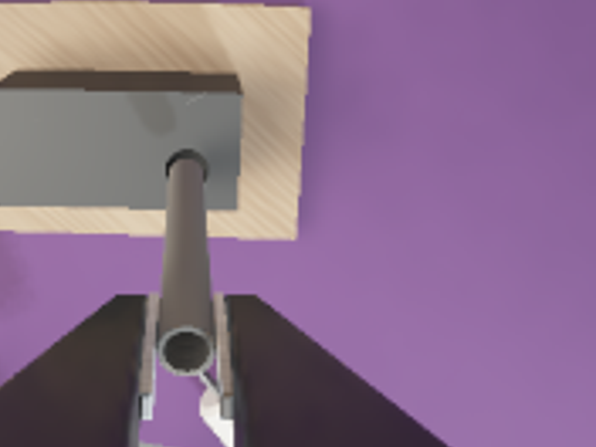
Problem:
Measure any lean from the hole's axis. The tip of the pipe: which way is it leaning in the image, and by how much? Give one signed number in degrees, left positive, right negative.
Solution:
2°
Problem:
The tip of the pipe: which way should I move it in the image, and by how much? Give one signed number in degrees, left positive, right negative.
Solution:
-2°
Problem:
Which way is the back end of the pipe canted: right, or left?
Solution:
It's canted right.
